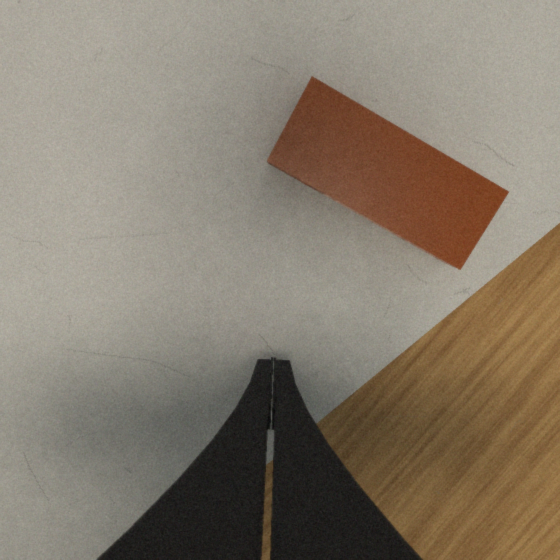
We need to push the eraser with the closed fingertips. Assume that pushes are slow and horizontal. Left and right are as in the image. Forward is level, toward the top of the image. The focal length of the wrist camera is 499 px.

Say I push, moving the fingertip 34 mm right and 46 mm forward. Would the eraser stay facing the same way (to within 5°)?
No

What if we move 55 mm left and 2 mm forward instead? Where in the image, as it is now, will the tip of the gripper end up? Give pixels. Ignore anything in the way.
[58, 360]

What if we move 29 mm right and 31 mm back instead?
[382, 481]

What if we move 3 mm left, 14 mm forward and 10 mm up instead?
[258, 328]
